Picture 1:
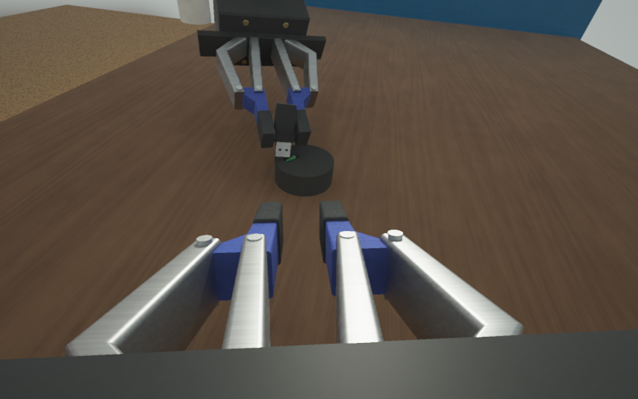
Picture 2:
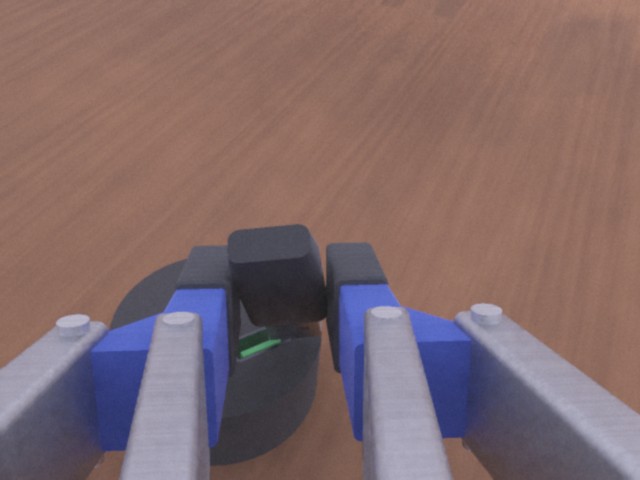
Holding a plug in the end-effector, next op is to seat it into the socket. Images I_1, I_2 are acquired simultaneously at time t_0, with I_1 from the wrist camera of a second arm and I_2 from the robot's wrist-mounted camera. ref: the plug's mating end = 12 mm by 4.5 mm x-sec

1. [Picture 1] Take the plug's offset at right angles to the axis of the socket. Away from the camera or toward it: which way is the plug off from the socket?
toward
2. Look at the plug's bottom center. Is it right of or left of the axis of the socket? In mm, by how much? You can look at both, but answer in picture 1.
8 mm left
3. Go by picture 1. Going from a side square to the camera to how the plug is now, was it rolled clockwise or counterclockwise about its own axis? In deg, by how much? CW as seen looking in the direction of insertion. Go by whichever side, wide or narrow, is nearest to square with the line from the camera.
Hard to tell from this view: probably between 6° clockwise and 24° counterclockwise. A closer look or another angle would help.
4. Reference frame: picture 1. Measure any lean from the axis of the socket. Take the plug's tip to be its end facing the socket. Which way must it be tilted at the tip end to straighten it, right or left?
right
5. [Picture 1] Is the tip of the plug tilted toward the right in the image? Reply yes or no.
no
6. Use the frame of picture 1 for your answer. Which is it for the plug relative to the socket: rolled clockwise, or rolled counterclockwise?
clockwise
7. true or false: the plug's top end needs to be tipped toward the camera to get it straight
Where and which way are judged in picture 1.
true
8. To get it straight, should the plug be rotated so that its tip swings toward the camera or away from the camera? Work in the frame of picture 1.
Away from the camera
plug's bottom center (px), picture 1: [281, 156]
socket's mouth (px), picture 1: [291, 158]
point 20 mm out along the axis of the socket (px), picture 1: [292, 136]
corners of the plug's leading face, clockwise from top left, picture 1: [274, 155], [288, 156], [289, 157], [275, 156]
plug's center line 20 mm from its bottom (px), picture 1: [284, 131]
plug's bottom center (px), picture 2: [295, 329]
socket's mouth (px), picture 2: [259, 341]
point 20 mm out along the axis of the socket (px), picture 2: [259, 280]
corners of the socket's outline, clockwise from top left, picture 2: [228, 343], [278, 323], [288, 339], [238, 360]
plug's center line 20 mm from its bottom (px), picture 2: [284, 292]
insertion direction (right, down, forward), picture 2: [-0.06, 0.74, 0.67]
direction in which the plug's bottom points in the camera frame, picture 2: [0.08, 0.49, 0.87]
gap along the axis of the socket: 3 mm
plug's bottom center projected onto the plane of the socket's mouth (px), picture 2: [294, 338]
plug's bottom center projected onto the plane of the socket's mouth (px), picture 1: [281, 159]
